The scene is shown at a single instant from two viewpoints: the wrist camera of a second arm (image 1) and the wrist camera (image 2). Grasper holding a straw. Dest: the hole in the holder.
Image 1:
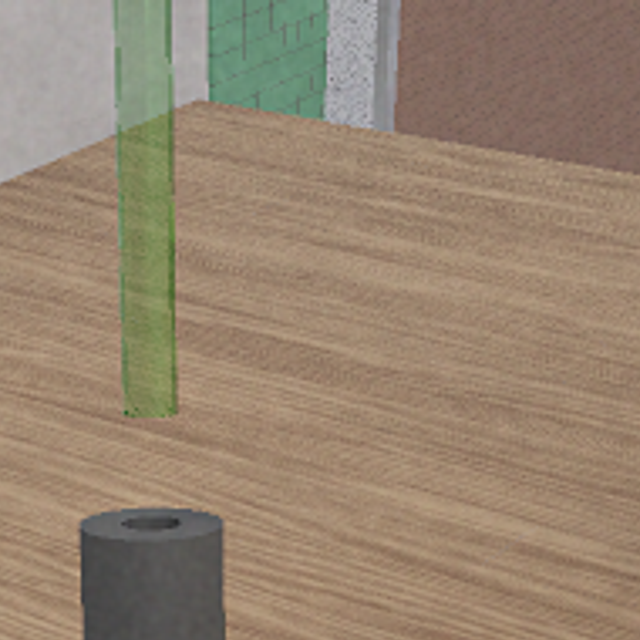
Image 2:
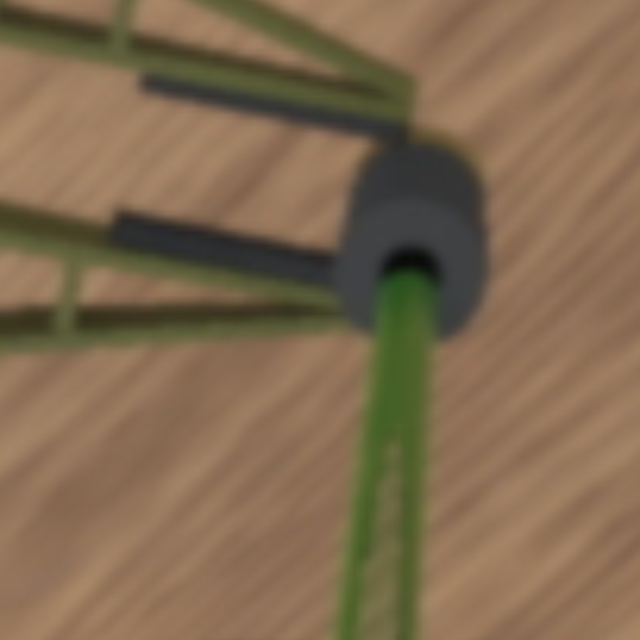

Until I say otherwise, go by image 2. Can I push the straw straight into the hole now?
Yes. It's lined up and straight, so push it straight in.
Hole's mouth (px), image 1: (151, 523)
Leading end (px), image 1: (149, 413)
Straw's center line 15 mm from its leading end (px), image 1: (146, 241)
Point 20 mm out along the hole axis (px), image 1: (147, 302)
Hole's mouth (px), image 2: (410, 275)
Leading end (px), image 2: (408, 300)
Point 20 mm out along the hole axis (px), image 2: (406, 325)
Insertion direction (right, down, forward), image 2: [0.03, -0.28, 0.96]
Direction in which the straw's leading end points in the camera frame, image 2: [0.03, -0.28, 0.96]
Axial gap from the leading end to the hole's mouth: 10.2 mm
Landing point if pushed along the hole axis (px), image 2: (410, 275)
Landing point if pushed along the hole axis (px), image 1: (151, 523)
